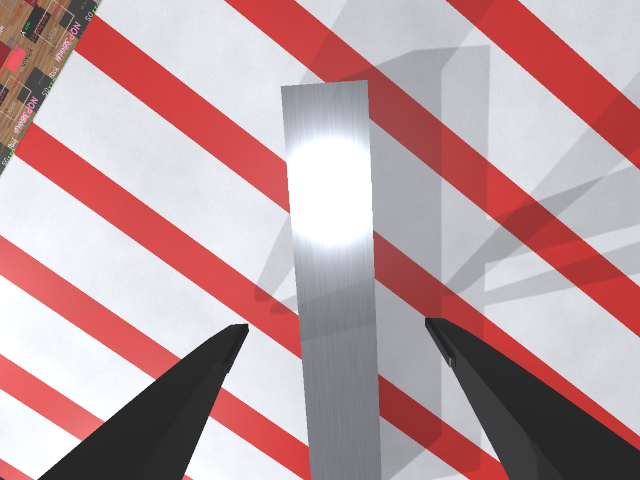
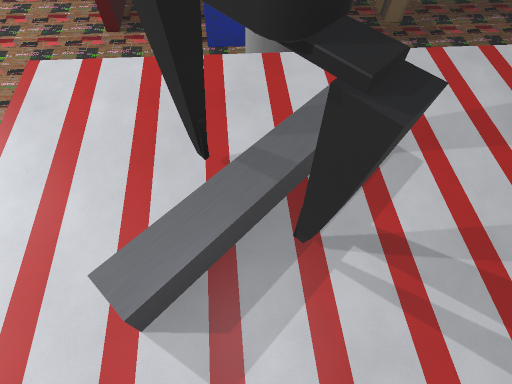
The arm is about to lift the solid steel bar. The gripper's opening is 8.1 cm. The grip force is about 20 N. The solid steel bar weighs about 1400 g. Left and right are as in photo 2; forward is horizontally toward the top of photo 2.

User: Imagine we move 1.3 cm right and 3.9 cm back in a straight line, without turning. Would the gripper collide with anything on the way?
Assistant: Yes.
